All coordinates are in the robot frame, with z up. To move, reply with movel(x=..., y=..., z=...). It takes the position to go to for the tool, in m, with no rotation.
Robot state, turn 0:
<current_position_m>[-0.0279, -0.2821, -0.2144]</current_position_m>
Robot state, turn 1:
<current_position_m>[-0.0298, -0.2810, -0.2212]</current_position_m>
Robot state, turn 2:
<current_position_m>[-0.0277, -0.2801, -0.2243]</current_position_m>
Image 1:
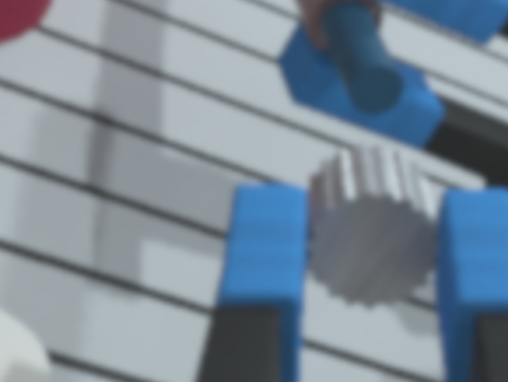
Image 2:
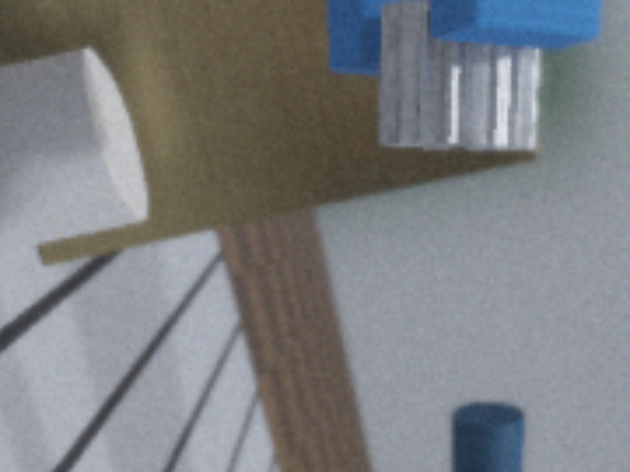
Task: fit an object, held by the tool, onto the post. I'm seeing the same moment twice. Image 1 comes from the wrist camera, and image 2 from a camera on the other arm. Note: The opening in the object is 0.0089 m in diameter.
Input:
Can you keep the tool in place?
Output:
movel(x=-0.0277, y=-0.2801, z=-0.2243)
